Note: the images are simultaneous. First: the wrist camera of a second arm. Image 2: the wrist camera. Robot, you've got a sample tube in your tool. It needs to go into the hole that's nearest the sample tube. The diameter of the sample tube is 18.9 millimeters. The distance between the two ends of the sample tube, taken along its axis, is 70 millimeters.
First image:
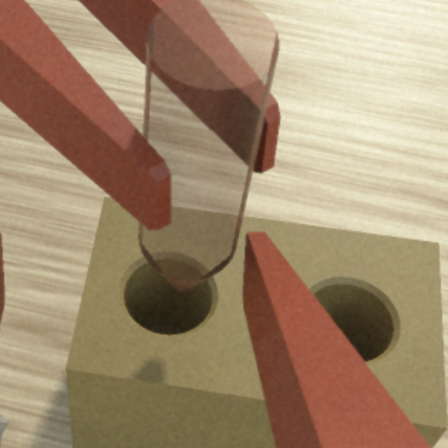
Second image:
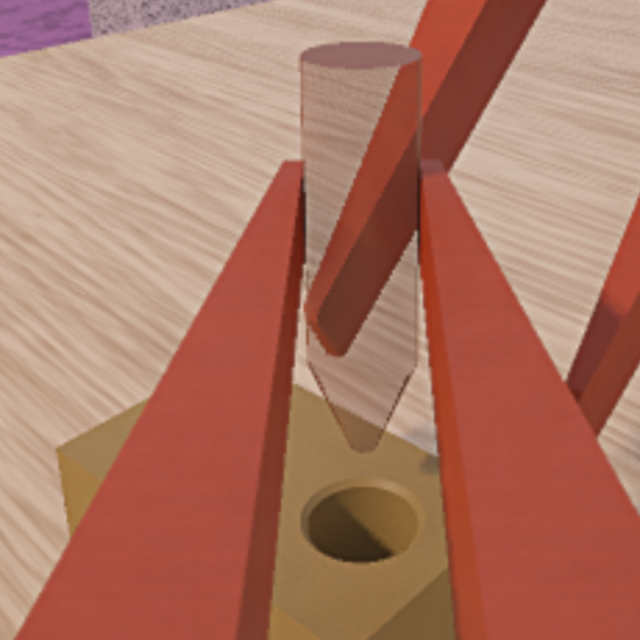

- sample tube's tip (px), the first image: (182, 281)
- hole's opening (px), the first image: (168, 293)
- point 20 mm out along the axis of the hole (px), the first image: (173, 241)
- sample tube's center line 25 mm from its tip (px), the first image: (190, 213)
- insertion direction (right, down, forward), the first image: [-0.01, 0.59, 0.81]
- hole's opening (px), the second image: (362, 517)
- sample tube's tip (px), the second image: (363, 444)
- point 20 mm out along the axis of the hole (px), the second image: (358, 420)
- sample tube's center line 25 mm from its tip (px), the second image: (362, 315)
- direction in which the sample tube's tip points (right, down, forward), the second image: [0.01, 0.95, 0.30]
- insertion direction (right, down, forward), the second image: [0.03, 0.94, 0.34]
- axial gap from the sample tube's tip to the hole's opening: 12 mm
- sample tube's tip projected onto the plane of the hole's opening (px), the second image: (365, 499)
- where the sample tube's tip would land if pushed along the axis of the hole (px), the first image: (178, 309)
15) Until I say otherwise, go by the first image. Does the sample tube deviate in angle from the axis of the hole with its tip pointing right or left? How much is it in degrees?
left, 0.4°
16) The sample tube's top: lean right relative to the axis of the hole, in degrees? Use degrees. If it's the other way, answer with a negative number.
0.4
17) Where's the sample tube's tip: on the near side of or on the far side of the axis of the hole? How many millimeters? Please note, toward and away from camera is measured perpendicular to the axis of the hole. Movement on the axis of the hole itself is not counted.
near side, 4 mm
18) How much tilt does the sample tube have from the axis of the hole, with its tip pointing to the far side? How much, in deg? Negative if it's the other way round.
2.5
